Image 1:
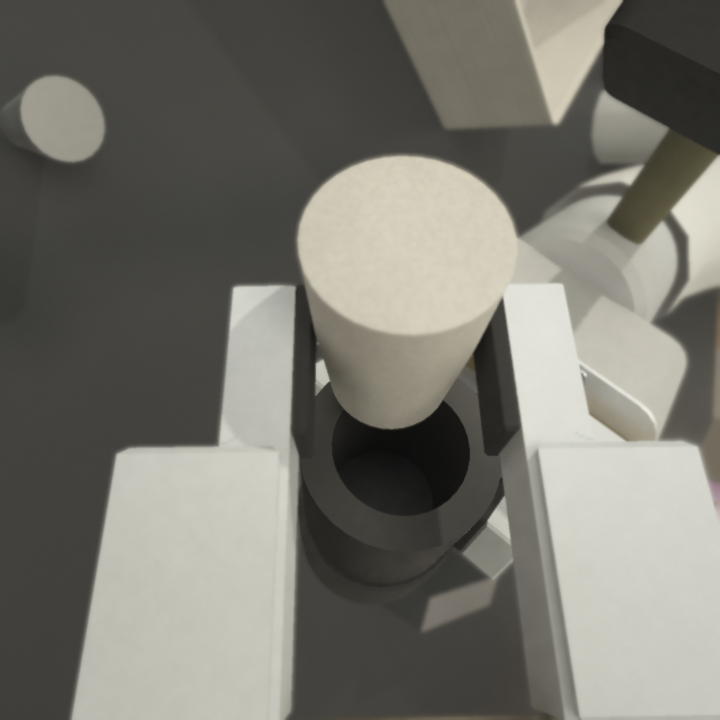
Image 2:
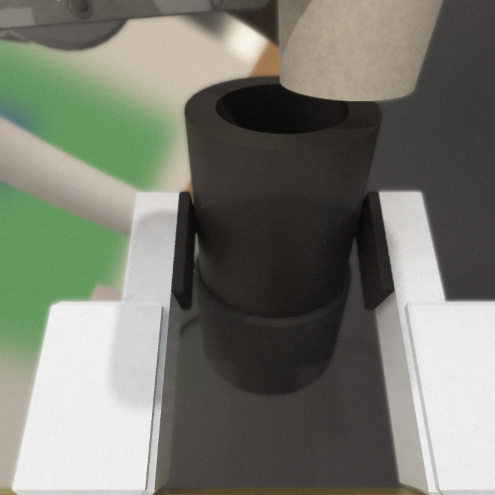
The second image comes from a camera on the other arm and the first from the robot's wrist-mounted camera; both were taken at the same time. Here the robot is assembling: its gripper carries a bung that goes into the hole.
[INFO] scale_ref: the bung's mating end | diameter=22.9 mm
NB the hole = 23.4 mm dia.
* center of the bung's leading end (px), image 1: (389, 371)
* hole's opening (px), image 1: (401, 446)
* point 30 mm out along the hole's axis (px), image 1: (431, 361)
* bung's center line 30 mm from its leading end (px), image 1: (403, 269)
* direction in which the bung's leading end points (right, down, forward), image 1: [0.00, 0.43, 0.90]
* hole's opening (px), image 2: (281, 105)
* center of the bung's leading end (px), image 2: (345, 82)
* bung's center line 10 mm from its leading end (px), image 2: (356, 6)
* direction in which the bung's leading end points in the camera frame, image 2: [0.00, 0.81, 0.59]
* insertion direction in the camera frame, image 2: [0.00, 0.76, 0.65]
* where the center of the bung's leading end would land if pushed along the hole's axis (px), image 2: (339, 121)
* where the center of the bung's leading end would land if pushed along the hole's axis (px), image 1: (385, 387)

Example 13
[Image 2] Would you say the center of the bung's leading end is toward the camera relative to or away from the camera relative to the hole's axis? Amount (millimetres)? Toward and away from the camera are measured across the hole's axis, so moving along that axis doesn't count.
toward, 5.1 mm

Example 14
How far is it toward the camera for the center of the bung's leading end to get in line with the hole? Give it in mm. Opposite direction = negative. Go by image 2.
-5.1

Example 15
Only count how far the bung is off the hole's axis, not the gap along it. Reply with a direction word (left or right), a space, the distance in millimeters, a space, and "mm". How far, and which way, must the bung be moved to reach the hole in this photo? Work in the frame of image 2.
left 9.8 mm

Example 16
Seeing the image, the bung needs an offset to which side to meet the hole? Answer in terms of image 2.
The left
